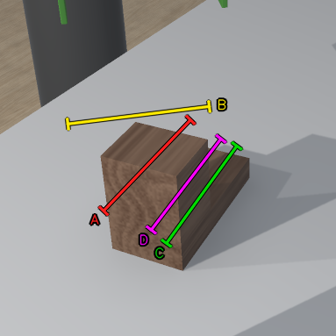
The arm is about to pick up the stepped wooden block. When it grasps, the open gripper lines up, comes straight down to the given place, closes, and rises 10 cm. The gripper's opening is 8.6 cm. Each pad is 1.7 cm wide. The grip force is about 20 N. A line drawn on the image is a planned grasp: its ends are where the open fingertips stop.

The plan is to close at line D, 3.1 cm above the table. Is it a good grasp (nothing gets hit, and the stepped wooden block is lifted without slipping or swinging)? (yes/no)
yes
